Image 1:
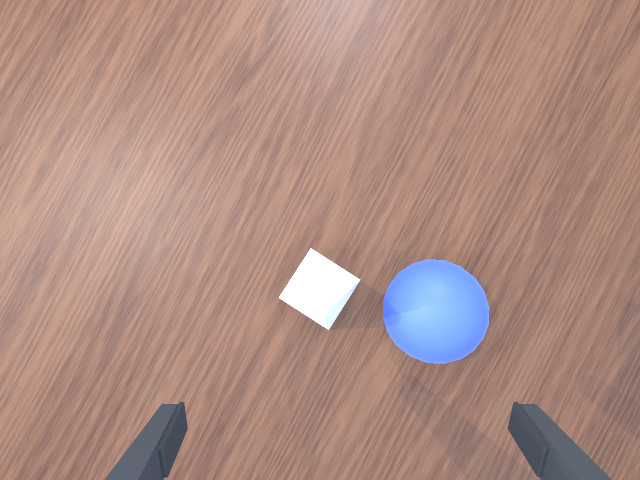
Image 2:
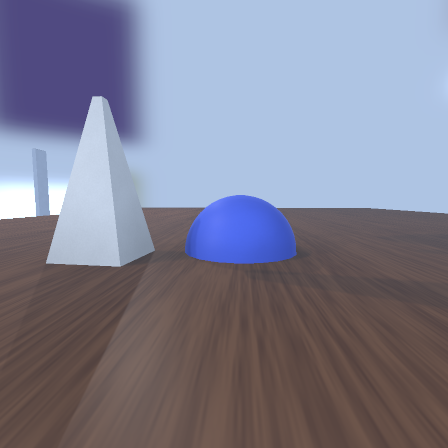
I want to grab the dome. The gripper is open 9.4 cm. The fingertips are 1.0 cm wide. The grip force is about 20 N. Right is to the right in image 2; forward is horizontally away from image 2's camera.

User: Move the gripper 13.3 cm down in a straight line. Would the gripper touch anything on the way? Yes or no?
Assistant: Yes
